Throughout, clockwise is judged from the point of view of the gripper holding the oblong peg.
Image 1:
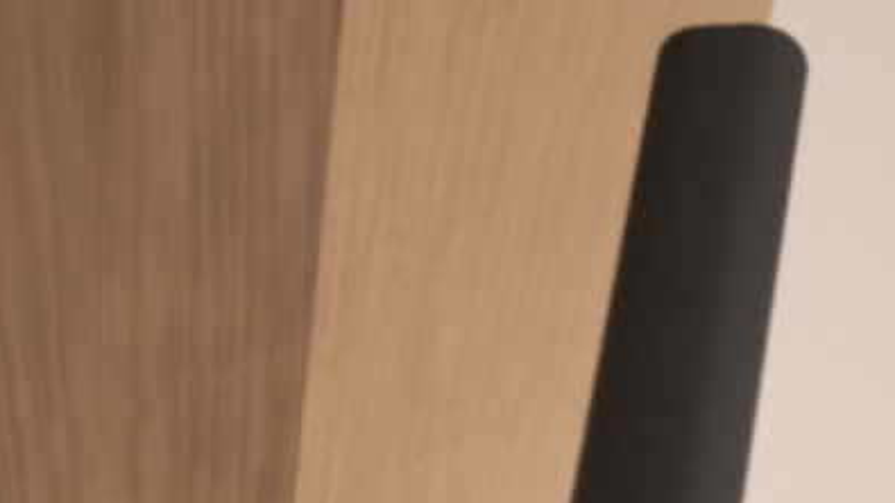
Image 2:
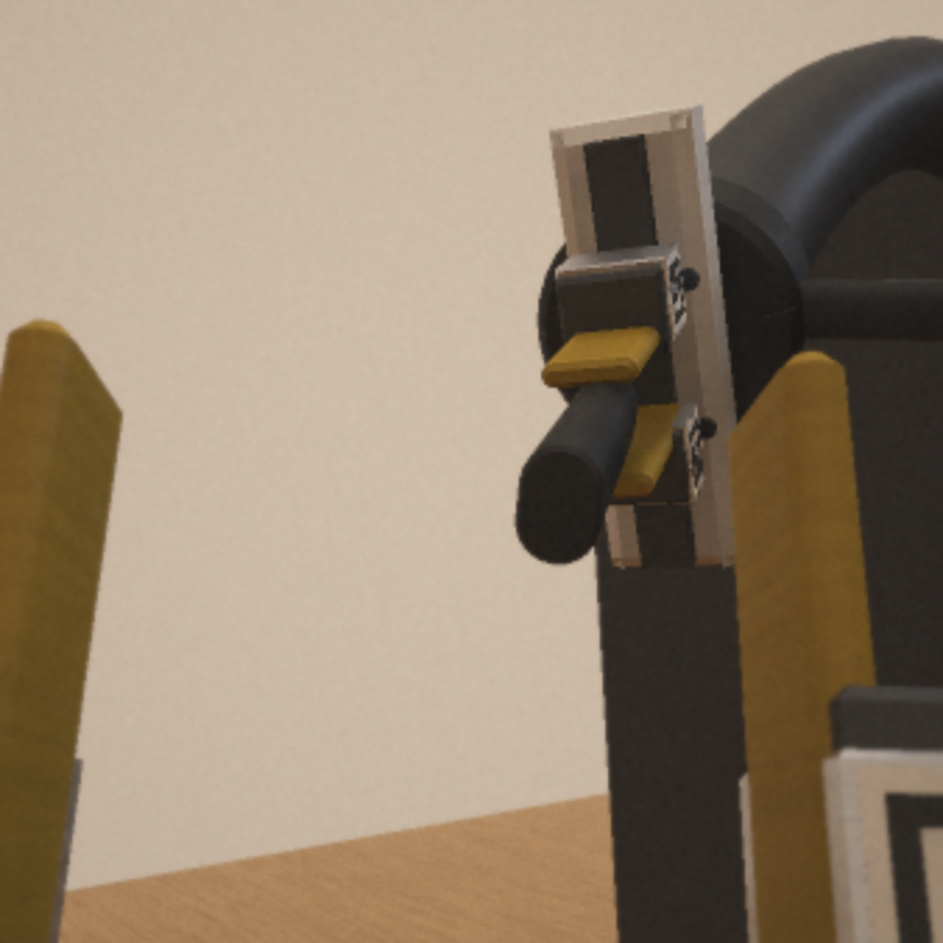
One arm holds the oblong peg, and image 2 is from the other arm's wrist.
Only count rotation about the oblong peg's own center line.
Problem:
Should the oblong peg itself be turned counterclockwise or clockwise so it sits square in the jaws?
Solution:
clockwise
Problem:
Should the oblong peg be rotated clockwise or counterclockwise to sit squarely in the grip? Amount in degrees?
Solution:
13.8° clockwise
